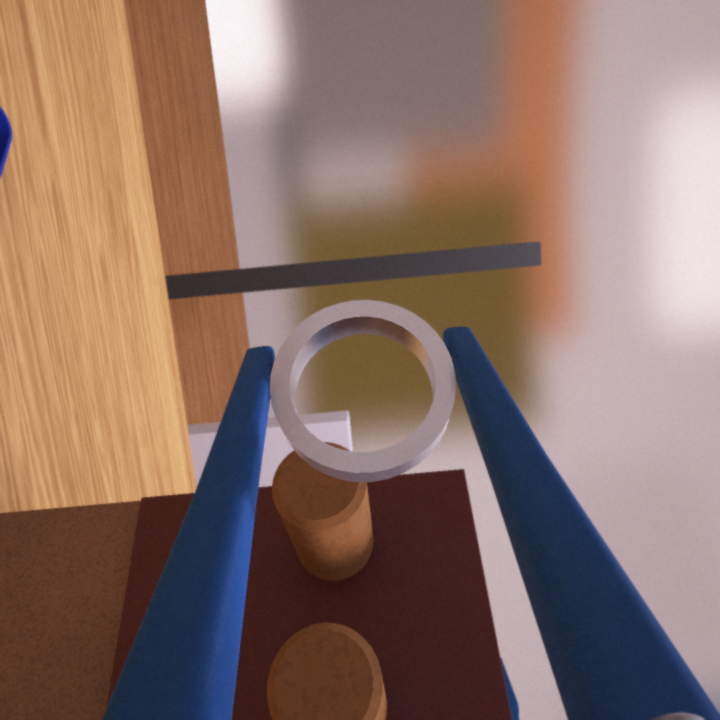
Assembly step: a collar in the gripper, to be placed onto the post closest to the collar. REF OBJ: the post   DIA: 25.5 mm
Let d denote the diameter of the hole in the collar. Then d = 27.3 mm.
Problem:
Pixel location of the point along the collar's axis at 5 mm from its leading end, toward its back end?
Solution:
[362, 385]

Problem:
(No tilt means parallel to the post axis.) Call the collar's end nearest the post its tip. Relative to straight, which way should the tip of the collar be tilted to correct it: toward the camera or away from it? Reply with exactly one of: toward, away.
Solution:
toward

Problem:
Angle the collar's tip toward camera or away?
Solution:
toward

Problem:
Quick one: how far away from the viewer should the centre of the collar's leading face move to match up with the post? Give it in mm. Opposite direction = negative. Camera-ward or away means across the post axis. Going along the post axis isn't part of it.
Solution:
5.6

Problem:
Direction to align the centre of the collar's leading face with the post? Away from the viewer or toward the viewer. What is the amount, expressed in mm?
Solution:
away, 5.6 mm

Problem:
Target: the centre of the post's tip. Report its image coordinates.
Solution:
[318, 480]

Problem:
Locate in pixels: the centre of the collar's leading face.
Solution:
[363, 395]

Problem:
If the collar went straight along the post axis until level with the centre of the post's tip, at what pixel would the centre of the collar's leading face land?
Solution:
[373, 489]

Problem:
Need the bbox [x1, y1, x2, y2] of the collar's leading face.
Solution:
[277, 318, 451, 482]

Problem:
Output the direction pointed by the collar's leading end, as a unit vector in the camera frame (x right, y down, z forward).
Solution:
[0.04, 0.41, 0.91]

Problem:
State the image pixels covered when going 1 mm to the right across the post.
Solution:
3.8

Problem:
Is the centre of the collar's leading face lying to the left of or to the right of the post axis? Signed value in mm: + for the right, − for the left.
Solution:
13.8

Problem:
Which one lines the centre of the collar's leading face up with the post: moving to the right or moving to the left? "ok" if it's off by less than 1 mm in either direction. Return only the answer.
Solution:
left
